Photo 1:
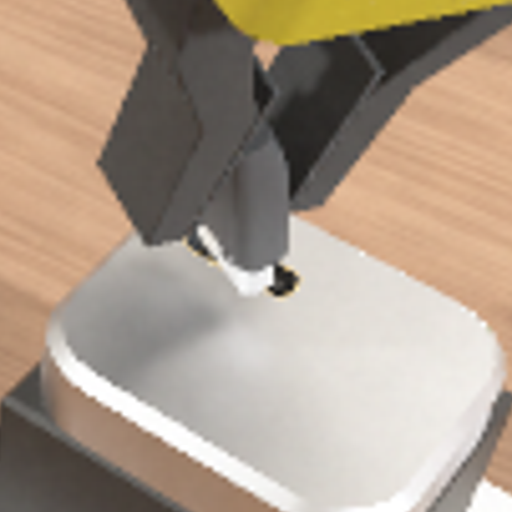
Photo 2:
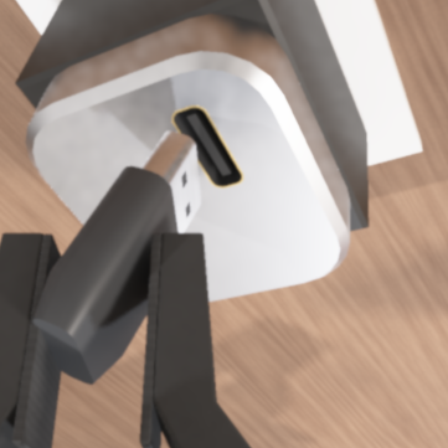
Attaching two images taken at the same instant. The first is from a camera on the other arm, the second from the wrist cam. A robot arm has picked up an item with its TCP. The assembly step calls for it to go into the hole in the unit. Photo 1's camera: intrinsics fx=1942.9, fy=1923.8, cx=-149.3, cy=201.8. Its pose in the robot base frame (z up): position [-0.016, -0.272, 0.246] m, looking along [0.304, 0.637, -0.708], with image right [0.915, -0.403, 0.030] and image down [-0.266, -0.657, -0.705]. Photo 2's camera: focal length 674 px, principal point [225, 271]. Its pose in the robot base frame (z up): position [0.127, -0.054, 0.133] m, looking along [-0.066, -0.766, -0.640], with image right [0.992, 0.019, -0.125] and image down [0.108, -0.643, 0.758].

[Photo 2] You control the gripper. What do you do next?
Tilt the item's back end 15.6° right and 10.0° to the near side, pivoting on its tip. Twist it 25.9° counterclockwise, as seen from its back end. Move the item 3.1 mm right and 1.3 mm to the near side. Then slide it straight in.

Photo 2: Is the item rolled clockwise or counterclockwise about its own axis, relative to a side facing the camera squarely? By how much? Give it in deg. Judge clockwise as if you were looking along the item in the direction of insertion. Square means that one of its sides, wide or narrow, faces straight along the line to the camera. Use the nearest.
Counterclockwise, 26.0°
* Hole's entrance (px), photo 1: [242, 260]
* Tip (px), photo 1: [230, 247]
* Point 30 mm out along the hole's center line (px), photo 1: [282, 103]
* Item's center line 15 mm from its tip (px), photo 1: [226, 190]
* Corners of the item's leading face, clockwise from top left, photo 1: [182, 213], [215, 196], [279, 281], [245, 299]
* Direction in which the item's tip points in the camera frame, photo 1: [0.20, 0.52, 0.83]
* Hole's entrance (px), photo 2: [209, 149]
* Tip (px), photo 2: [184, 169]
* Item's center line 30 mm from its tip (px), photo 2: [87, 319]
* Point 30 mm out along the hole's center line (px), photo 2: [177, 292]
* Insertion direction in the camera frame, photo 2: [0.12, -0.76, 0.64]
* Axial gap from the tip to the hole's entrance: 4.8 mm
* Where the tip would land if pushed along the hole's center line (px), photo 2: [189, 150]
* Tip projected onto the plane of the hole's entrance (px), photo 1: [224, 270]

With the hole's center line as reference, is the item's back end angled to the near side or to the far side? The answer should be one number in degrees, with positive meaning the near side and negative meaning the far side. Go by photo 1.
+16.5

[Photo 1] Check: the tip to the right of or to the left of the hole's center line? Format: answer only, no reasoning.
Left

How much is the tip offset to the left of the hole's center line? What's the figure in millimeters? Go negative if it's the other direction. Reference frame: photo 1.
+2.0

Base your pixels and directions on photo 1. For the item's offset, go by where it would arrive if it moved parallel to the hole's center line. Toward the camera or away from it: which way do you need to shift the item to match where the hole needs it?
Away

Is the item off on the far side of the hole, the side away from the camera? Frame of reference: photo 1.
No
